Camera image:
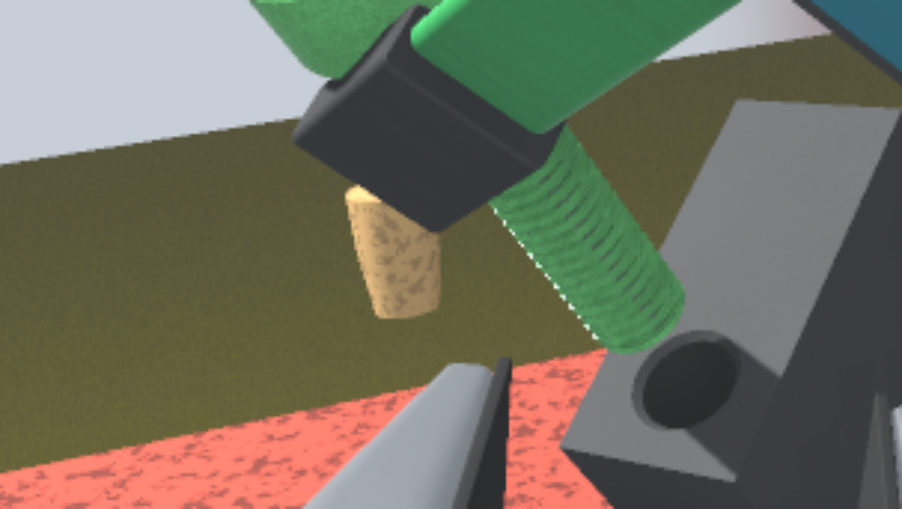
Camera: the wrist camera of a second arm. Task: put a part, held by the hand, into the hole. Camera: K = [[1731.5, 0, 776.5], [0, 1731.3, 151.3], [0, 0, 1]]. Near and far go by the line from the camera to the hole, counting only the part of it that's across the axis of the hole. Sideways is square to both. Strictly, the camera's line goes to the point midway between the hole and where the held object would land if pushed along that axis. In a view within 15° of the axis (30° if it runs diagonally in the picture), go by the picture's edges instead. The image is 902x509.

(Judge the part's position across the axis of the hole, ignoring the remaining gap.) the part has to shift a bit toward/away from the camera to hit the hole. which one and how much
toward, 7.2 mm
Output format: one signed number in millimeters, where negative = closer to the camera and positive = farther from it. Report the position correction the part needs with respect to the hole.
-7.2
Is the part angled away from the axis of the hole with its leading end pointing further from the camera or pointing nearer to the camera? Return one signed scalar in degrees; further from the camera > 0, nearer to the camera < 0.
-1.2
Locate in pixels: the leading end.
(641, 314)
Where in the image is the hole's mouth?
(685, 379)
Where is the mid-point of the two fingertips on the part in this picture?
(432, 70)
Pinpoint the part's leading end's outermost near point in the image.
(661, 340)
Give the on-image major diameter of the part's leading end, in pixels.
93 px
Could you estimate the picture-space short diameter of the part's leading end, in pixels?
63 px
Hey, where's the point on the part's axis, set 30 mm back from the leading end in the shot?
(550, 194)
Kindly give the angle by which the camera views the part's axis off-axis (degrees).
46.6°
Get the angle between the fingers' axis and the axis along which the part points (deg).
61.1°
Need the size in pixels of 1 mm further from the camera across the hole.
4.7
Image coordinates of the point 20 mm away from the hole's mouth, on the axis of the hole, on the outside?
(630, 307)
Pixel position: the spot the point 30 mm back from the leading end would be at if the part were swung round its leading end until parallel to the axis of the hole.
(551, 197)
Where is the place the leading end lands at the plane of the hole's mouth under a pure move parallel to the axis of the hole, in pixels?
(668, 350)
